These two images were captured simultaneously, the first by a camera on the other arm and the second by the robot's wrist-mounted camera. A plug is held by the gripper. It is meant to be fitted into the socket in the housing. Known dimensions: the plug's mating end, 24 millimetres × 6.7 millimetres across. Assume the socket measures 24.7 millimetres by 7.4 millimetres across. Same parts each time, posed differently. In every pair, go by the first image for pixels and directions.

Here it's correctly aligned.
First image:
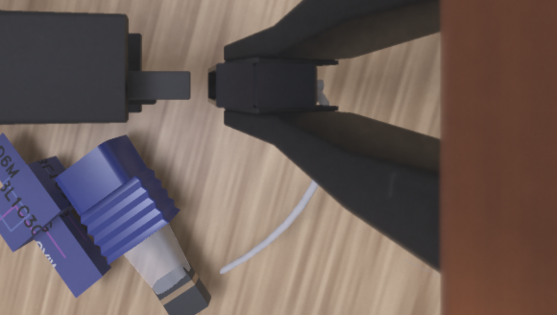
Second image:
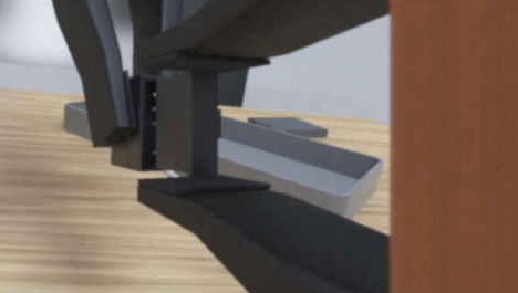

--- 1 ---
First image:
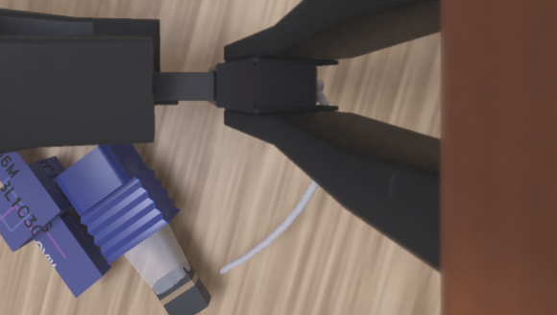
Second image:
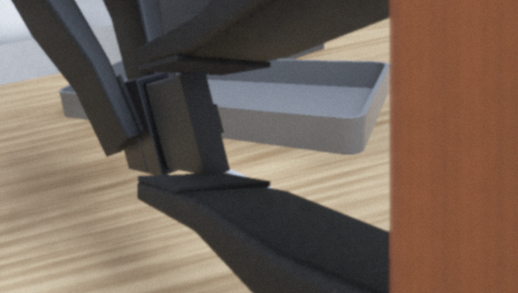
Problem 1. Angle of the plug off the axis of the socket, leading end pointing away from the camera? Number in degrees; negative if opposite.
0.1
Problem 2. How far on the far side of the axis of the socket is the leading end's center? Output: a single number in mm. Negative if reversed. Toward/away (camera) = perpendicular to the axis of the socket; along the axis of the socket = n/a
0.1
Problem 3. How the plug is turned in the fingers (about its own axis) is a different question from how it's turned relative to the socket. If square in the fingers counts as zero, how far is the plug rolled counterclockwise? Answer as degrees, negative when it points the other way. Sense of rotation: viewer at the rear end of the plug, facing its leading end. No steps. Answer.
16.9
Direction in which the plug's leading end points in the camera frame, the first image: [1.00, 0.00, 0.09]

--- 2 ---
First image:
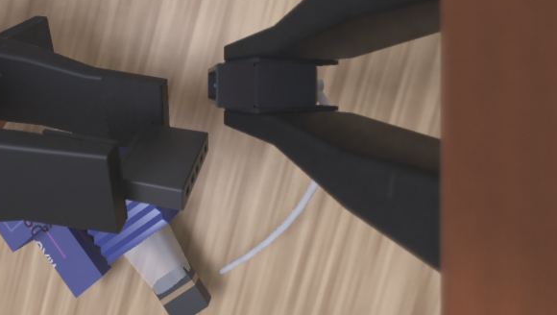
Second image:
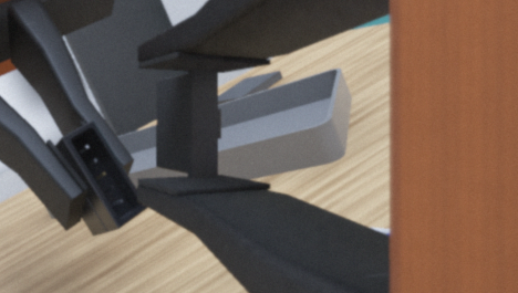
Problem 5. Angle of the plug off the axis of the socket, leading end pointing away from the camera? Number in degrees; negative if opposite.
-15.9
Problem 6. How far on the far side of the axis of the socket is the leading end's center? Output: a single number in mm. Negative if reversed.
-0.1
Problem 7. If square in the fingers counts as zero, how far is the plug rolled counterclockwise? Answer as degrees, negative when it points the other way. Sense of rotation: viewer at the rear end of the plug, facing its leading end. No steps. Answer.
0.0
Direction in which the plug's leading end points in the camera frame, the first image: [0.97, 0.12, -0.20]
